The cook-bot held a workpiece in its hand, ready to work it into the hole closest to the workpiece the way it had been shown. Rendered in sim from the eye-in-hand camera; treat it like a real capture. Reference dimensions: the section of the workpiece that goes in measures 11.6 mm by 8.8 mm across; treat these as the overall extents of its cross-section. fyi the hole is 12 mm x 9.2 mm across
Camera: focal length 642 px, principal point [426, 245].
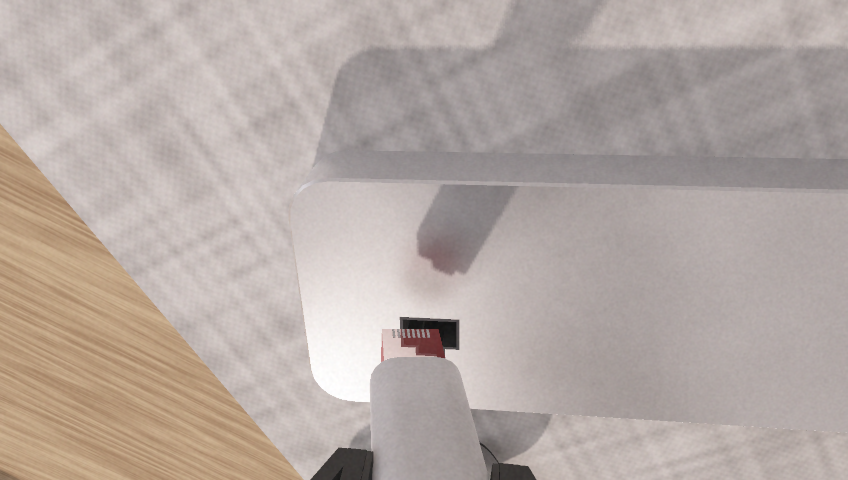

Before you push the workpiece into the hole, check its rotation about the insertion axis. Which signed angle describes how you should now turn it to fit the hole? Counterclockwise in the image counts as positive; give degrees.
+5°

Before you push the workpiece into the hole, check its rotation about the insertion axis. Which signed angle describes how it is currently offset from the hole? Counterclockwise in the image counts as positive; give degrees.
-5°

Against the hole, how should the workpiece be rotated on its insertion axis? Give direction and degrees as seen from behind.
Anticlockwise 5°

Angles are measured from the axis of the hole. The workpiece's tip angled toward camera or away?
away

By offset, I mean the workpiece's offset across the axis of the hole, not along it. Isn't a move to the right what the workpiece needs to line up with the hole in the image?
Yes

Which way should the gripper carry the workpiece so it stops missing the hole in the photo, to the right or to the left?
It should carry it to the right.

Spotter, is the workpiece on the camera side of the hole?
Yes

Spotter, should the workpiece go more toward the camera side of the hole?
No

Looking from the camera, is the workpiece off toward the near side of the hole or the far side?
Near side

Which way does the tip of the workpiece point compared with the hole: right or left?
Left

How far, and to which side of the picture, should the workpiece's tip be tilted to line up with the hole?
11° to the right

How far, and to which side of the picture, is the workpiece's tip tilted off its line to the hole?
11° to the left
